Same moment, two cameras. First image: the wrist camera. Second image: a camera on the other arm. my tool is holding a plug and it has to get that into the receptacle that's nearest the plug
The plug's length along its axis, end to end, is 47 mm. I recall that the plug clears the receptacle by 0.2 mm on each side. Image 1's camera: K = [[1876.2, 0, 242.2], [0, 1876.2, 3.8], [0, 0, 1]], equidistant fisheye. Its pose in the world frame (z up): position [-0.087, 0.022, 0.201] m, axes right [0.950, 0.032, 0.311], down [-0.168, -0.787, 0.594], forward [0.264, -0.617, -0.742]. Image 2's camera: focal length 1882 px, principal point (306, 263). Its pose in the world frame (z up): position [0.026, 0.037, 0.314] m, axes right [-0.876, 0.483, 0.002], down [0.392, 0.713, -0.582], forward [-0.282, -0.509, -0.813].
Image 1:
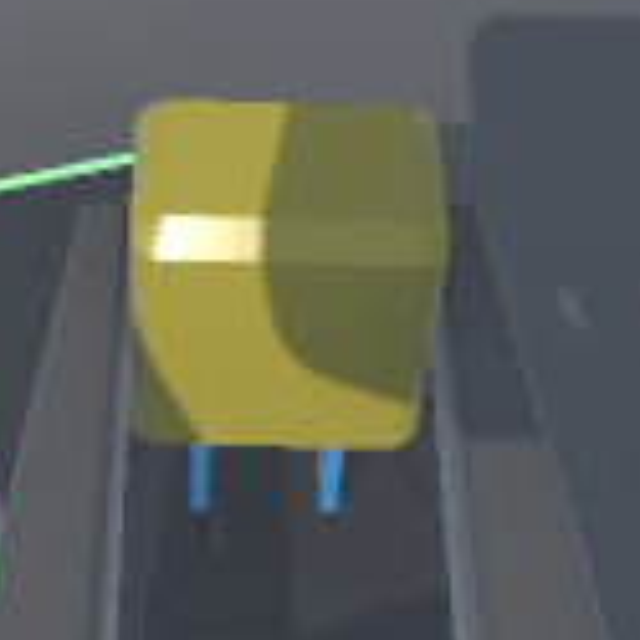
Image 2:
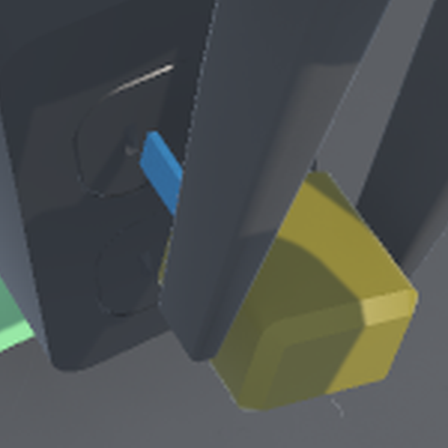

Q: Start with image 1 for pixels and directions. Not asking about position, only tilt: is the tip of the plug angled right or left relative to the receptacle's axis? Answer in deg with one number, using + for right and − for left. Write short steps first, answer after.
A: Tip at (262, 488)
30 mm back along its center line: (279, 293)
If it were straight, that would be at (269, 285)
The difference has a component of 10.6 px right
At about 11.33 px/mm, that's 10.6 / 11.33 = 0.9 mm
Its rear end leans asin(0.9 / 30) = 2° that way, so its tip points left
Answer: -2
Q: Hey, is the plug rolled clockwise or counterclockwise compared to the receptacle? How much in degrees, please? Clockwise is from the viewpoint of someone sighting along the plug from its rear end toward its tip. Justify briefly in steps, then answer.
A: Across its tip, its midline runs from (191, 486) to (333, 489)
Matched to the receptacle, that would run from (194, 504) to (329, 471)
So it's rolled about 18° clockwise
Answer: clockwise, 18°
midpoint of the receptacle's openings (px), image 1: (269, 511)
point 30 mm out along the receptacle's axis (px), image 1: (277, 315)
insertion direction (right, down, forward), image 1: [-0.01, 0.78, 0.62]
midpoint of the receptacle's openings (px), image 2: (168, 123)
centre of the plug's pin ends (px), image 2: (183, 140)
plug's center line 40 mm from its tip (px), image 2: (313, 328)
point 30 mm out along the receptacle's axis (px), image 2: (265, 263)
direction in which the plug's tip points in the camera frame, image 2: [-0.49, -0.69, 0.54]
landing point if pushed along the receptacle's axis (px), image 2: (172, 123)
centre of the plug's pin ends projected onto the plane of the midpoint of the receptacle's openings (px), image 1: (261, 509)
